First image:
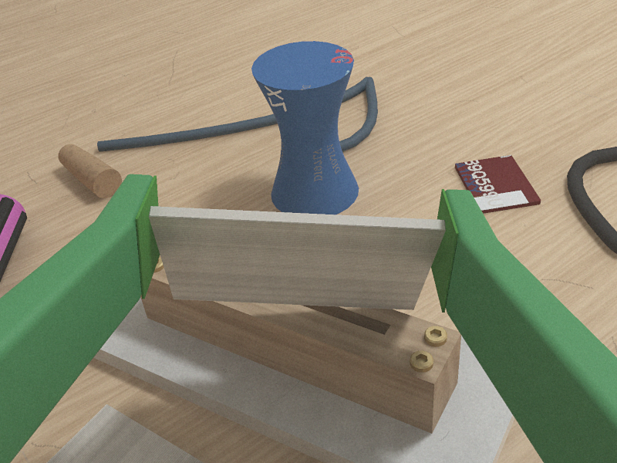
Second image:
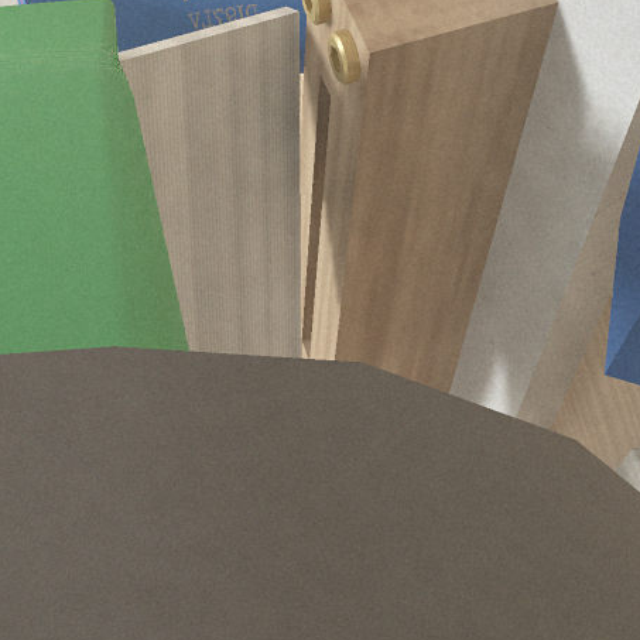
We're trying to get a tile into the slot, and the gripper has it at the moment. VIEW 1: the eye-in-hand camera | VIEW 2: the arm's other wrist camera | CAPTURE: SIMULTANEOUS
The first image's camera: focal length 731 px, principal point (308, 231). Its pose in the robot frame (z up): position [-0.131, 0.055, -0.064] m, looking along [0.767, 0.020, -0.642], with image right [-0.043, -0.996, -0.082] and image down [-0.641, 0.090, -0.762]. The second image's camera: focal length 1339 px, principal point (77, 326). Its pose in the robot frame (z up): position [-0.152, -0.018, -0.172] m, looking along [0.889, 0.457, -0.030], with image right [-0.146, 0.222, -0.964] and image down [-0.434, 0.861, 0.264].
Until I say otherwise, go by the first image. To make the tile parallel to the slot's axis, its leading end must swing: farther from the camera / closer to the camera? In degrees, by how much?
Closer, 21°

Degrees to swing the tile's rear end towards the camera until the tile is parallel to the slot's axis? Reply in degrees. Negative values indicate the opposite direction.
-21

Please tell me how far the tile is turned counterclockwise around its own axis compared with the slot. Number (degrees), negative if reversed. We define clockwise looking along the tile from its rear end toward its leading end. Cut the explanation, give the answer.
27

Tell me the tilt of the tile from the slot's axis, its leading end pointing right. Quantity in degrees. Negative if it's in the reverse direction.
-4

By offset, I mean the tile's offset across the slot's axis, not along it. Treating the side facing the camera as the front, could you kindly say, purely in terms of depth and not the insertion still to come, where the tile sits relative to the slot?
In front of it

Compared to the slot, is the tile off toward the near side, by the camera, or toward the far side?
Toward the near side, 8.8 mm.

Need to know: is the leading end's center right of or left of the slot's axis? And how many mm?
Right, 3.2 mm

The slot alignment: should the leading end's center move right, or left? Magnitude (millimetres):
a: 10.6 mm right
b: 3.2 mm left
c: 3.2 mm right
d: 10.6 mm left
b

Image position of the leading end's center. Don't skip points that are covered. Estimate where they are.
(294, 300)

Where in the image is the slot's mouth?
(281, 292)

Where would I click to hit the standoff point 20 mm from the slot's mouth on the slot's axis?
(273, 241)

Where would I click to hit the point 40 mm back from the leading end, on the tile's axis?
(297, 229)

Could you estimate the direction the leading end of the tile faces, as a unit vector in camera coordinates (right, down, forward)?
[-0.04, 0.49, 0.87]

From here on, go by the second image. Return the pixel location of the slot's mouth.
(314, 237)

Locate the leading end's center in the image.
(295, 244)

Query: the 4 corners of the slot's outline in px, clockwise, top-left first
(320, 73), (330, 96), (309, 360), (301, 340)

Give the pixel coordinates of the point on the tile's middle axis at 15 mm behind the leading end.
(206, 276)

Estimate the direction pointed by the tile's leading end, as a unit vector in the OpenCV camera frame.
[0.87, -0.31, 0.38]

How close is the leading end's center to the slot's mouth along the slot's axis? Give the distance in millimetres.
4.8 mm

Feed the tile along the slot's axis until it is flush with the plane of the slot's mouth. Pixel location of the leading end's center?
(328, 235)

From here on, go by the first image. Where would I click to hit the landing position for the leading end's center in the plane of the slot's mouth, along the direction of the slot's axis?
(295, 312)
